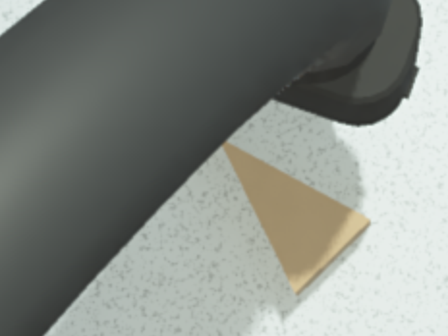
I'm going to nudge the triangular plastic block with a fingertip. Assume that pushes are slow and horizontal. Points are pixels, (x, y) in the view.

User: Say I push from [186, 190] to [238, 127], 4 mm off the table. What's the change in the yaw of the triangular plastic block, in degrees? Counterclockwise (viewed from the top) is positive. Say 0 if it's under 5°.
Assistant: -22
